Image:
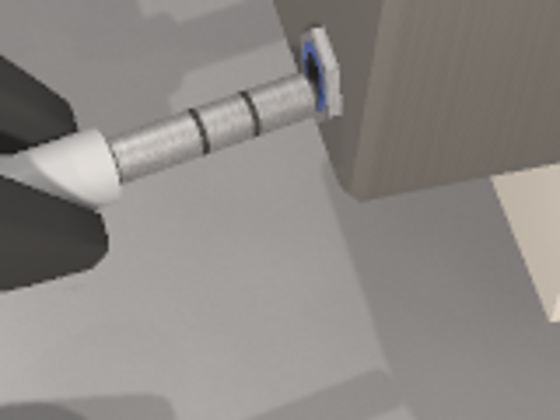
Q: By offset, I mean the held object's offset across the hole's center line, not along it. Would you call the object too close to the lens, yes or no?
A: Yes
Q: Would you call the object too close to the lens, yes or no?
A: Yes
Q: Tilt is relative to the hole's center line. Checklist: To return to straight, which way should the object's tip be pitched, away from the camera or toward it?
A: The tip should be pitched 6° toward the camera.
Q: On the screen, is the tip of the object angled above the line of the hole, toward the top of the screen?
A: Yes
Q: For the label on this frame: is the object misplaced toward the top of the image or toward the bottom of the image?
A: Bottom
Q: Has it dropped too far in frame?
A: Yes
